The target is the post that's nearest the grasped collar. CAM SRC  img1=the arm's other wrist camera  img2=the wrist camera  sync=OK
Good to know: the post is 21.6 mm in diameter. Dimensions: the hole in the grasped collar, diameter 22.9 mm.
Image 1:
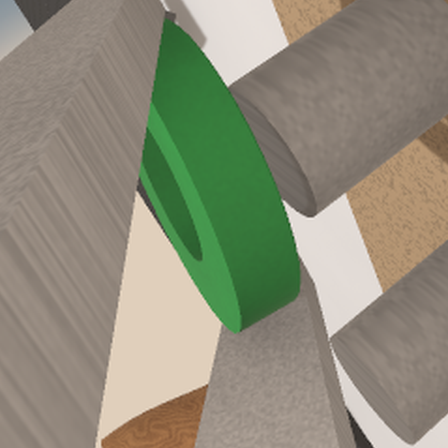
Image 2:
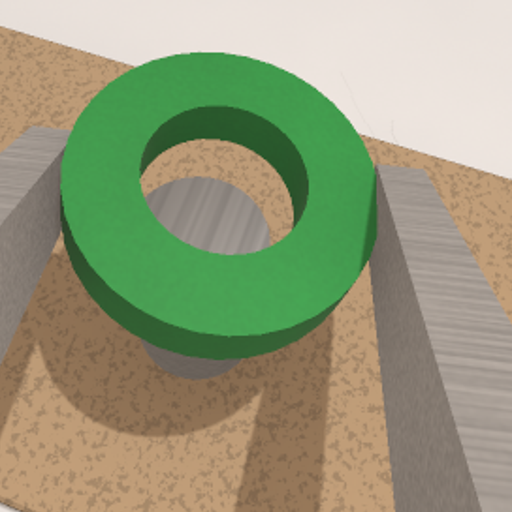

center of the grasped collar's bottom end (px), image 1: (218, 156)
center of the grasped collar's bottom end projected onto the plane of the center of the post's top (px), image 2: (214, 224)
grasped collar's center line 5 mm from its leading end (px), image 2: (221, 188)
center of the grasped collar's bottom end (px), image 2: (215, 206)
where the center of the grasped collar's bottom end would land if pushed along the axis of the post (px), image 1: (250, 134)
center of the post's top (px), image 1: (266, 152)
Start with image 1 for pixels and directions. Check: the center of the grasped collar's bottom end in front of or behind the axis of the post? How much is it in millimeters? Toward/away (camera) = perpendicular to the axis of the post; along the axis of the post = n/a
behind, 2 mm
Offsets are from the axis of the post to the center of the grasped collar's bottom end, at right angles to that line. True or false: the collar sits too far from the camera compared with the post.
True
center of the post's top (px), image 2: (196, 241)
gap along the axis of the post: 6 mm
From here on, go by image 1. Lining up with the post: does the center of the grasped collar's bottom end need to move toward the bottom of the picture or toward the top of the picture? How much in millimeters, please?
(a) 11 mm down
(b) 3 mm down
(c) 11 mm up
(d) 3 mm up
b
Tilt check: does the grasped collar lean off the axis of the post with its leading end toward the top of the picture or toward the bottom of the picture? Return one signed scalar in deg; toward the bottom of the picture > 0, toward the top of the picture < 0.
8.4
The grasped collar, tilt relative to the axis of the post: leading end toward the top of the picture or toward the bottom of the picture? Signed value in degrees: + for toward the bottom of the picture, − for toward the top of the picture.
8.4
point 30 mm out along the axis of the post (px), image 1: (83, 284)
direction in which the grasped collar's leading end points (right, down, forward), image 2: [-0.18, 0.63, 0.75]
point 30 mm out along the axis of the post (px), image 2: (194, 127)
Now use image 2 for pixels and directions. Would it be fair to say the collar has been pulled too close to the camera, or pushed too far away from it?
pushed
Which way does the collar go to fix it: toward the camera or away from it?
Toward the camera, 3 mm.
